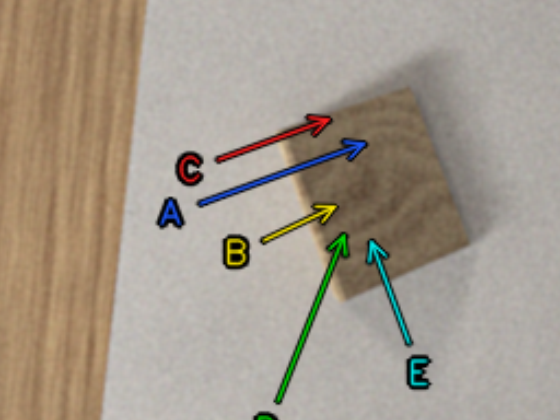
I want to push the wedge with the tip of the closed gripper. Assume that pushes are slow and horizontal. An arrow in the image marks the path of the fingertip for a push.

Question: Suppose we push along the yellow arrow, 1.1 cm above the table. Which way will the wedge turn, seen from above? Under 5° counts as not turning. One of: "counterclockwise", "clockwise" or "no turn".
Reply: no turn
